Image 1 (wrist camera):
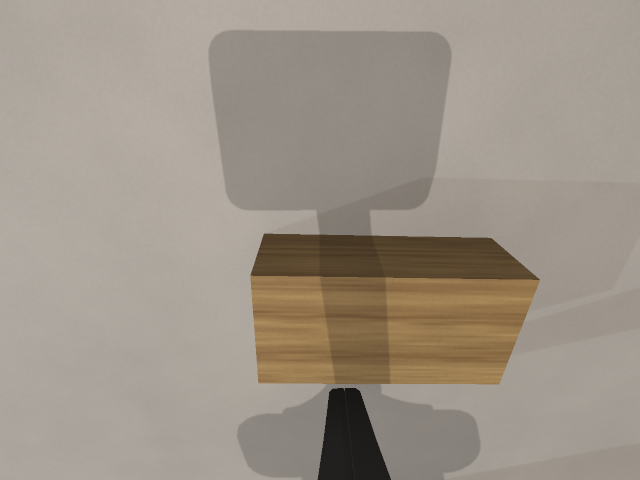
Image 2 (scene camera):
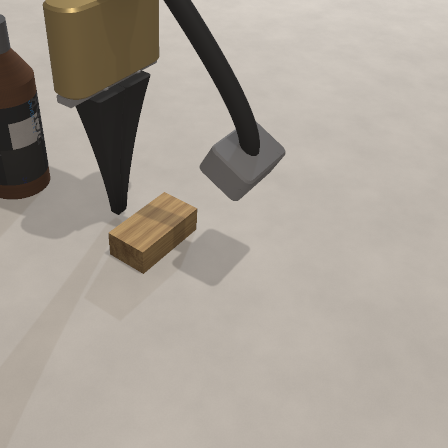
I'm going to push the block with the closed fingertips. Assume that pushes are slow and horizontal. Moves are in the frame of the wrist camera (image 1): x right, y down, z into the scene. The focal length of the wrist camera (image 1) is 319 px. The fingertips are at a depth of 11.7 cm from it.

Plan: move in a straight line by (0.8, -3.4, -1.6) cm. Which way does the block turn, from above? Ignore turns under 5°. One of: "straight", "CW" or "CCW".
straight

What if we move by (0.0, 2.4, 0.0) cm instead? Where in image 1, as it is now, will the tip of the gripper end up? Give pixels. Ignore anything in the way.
(344, 460)

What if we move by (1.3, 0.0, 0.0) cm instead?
(380, 394)
